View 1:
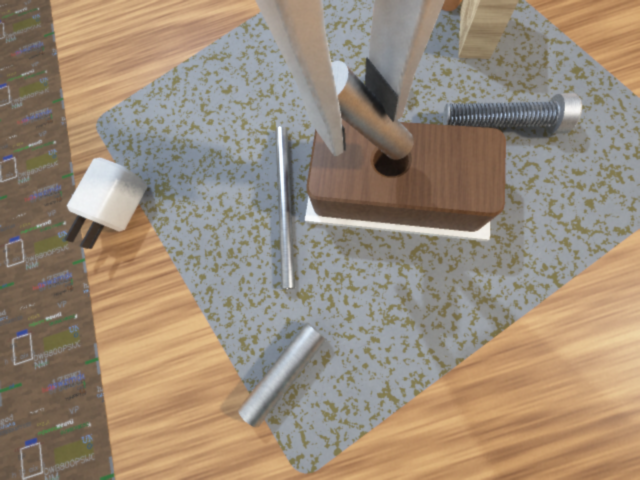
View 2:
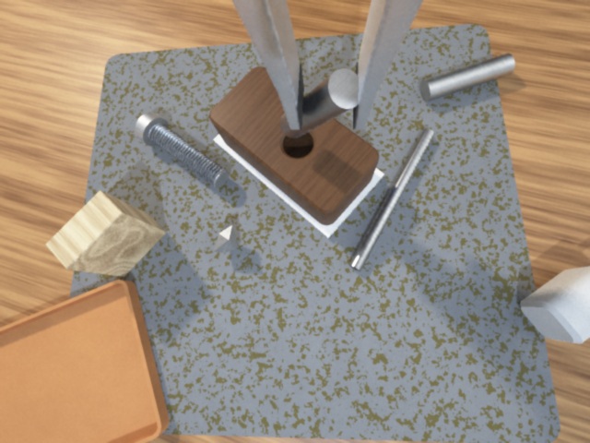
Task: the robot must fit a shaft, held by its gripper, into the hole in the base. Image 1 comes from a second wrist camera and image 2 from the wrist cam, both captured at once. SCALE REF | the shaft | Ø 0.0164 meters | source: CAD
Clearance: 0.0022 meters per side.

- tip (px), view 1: (399, 144)
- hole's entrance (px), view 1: (391, 159)
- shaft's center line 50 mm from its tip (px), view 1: (350, 99)
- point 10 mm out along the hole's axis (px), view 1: (392, 151)
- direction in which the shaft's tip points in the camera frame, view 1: [0.59, 0.18, 0.79]
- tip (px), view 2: (293, 124)
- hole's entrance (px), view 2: (297, 142)
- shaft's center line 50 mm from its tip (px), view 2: (330, 99)
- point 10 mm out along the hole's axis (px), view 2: (296, 134)
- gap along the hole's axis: 19 mm
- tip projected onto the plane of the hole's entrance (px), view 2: (295, 139)
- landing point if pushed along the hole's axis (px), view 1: (395, 160)

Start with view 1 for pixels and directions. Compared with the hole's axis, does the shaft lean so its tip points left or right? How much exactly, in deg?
right, 29°

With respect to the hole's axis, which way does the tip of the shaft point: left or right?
right

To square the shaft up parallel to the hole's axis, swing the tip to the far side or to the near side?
near side

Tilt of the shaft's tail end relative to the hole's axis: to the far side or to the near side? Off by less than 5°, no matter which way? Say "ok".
near side

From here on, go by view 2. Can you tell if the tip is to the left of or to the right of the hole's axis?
left

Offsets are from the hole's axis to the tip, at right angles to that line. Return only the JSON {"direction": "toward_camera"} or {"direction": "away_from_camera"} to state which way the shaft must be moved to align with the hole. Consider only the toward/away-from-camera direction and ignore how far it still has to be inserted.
{"direction": "toward_camera"}

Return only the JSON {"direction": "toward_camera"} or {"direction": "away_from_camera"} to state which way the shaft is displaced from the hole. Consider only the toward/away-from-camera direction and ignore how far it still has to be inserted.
{"direction": "away_from_camera"}
